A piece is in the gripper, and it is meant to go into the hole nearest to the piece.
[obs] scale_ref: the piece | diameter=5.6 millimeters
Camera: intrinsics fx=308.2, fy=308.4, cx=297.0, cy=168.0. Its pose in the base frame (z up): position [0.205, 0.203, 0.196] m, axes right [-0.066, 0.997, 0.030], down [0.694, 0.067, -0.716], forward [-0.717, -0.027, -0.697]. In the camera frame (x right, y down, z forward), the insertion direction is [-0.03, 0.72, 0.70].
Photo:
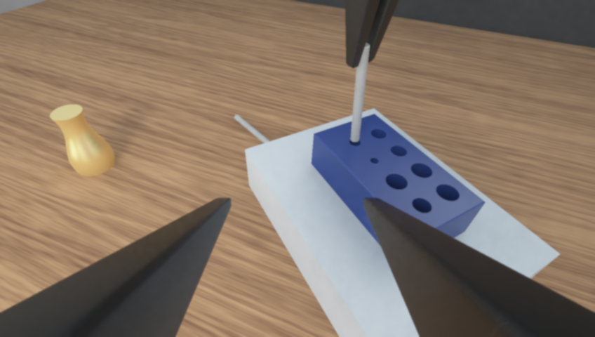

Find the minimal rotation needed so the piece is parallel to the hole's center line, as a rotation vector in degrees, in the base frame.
[-5, -5, 0]

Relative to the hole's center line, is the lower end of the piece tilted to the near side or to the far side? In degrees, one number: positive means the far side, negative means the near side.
+6

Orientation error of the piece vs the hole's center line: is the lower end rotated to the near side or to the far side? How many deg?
6° to the far side

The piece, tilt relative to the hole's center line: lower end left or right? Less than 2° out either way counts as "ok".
right

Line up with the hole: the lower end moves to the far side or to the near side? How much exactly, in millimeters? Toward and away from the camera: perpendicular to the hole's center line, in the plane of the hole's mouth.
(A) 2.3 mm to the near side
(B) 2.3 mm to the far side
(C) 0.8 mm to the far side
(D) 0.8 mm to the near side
A

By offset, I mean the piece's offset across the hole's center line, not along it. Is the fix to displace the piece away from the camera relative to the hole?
No

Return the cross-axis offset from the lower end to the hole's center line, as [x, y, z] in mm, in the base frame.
[2.4, 0.1, 0.0]

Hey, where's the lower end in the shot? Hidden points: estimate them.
(354, 139)

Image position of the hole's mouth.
(355, 142)

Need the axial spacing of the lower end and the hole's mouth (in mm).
0.5

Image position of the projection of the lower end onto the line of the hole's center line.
(355, 141)

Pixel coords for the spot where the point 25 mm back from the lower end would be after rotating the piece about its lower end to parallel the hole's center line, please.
(361, 106)

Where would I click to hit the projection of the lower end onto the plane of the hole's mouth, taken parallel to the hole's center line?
(354, 140)
